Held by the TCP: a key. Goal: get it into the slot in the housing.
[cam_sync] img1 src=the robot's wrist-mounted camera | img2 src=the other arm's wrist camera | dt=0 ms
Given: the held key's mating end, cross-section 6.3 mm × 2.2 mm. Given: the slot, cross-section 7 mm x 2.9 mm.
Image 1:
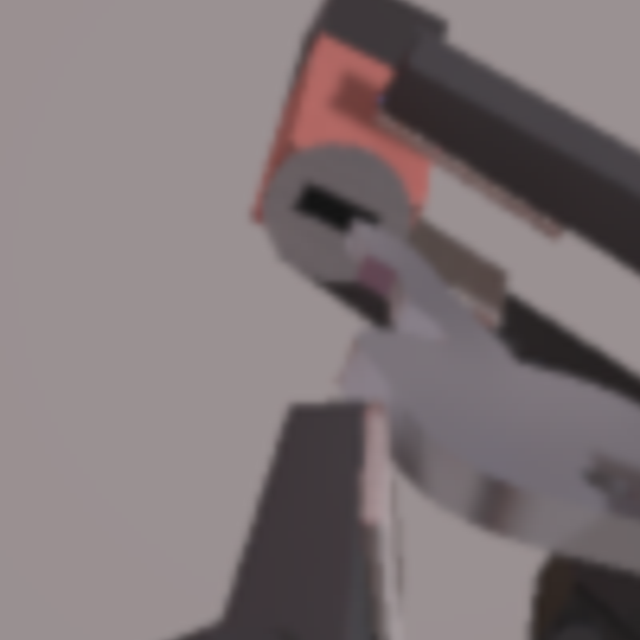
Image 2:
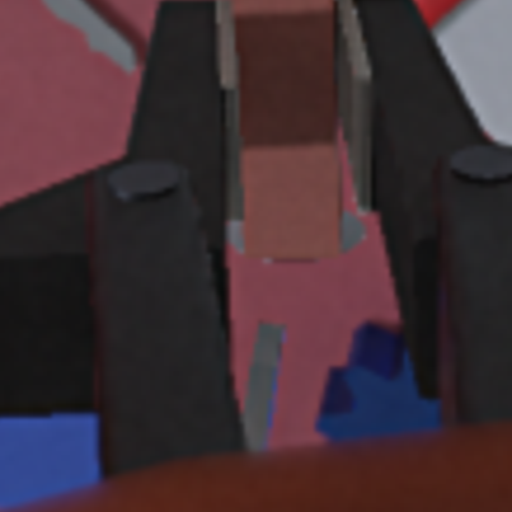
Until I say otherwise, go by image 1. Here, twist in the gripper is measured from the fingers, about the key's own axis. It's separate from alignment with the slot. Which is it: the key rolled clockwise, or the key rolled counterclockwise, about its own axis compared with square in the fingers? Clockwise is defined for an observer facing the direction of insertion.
Clockwise
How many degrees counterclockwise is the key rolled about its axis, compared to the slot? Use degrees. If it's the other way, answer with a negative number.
3
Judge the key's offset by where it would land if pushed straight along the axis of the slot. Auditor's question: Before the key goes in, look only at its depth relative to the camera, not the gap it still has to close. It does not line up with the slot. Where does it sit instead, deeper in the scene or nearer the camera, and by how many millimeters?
Nearer the camera, 2 mm
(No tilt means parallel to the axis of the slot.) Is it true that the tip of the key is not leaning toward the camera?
Yes
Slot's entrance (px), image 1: (337, 212)
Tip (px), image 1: (359, 236)
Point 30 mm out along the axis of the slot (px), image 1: (305, 366)
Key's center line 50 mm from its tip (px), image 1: (611, 522)
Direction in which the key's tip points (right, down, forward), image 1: [-0.32, -0.36, 0.88]
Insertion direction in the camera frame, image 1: [0.06, -0.38, 0.92]
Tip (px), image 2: (272, 323)
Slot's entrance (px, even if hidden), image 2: (295, 230)
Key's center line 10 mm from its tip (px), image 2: (254, 437)
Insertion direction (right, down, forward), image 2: [-0.05, -0.97, -0.23]
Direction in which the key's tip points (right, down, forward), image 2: [0.16, -0.98, 0.08]
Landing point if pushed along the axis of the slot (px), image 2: (269, 238)
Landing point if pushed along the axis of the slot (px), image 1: (366, 199)
